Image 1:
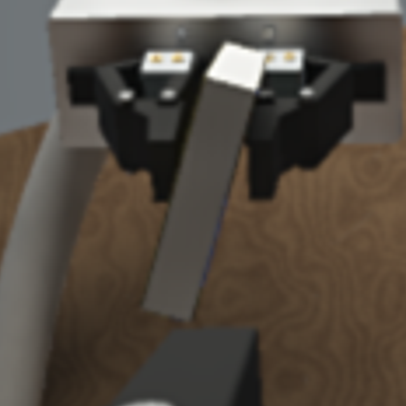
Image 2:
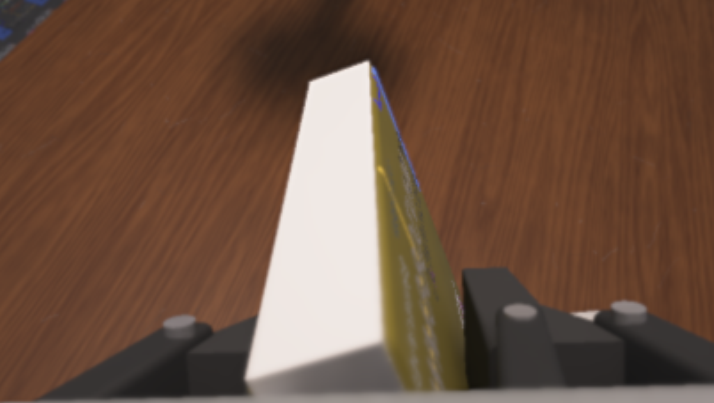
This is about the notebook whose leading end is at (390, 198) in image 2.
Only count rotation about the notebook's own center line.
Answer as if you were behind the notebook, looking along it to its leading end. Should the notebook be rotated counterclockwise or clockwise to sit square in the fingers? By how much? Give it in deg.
16.8° clockwise
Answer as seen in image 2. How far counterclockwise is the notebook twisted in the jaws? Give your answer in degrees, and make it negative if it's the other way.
16.8
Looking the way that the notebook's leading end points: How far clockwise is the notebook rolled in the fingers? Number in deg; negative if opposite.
-16.8
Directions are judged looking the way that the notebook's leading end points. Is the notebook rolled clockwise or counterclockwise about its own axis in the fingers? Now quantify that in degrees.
16.8° counterclockwise
